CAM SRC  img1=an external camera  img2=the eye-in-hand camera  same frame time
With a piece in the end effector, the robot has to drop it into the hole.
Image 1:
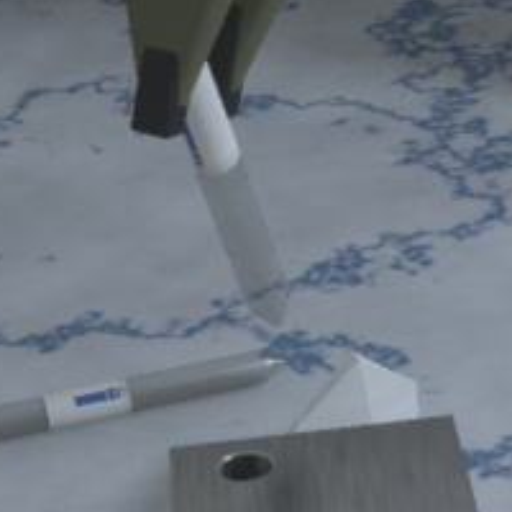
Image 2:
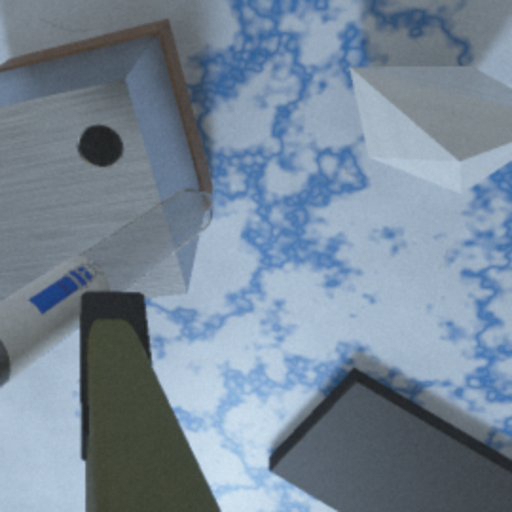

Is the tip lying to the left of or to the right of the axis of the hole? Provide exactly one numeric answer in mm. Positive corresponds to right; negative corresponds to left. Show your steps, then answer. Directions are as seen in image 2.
Tip at (208, 198), hole at (100, 147)
Gap along the axis ≈ 18.4 mm
Pushed straight in, it lands at (215, 165)
Its miss has a component of 113.5 px right
Scale that way ≈ 3.98 px/mm
Offset = 113.5 / 3.98 = 28.5 mm
So: +28.5
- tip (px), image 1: (278, 323)
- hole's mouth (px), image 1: (245, 465)
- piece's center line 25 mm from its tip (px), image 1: (247, 241)
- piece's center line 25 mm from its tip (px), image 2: (154, 236)
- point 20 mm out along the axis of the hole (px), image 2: (79, 179)
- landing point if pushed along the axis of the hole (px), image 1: (286, 397)
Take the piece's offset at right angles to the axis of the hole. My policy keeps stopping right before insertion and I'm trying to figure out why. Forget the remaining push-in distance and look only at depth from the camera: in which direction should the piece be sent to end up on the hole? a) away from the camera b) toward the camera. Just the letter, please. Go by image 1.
b
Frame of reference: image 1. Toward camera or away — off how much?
27.6 mm away from the camera.
